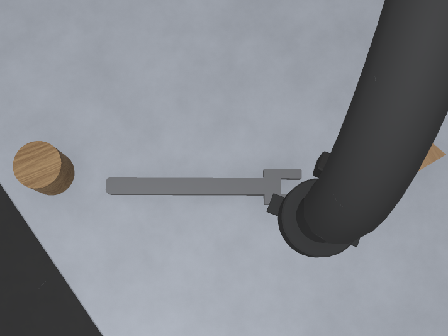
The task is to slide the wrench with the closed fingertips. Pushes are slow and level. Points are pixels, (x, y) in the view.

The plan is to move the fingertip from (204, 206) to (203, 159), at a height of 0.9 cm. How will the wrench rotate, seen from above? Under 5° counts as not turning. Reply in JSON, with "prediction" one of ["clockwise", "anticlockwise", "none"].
{"prediction": "clockwise"}
